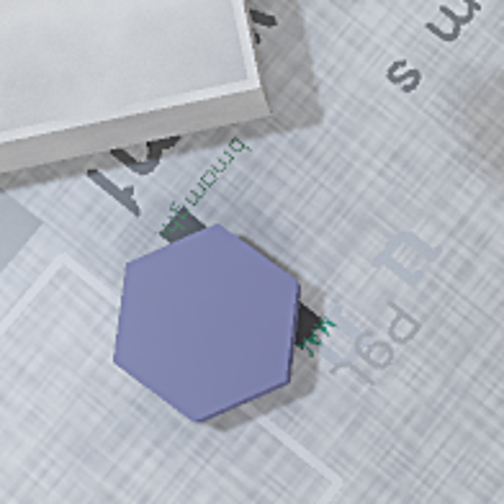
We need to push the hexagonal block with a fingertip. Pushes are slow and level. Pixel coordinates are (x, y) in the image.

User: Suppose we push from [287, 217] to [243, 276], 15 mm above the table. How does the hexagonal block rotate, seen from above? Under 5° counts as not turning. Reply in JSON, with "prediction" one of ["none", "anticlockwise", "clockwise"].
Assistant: {"prediction": "none"}

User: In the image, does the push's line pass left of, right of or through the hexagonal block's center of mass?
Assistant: Through it

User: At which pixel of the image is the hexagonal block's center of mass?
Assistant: [209, 324]
